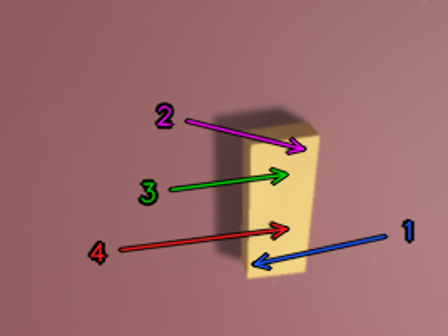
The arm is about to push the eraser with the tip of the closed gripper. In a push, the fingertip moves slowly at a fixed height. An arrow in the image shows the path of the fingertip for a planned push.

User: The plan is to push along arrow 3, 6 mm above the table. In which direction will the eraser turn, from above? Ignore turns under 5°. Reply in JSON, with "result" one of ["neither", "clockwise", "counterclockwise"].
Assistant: {"result": "clockwise"}
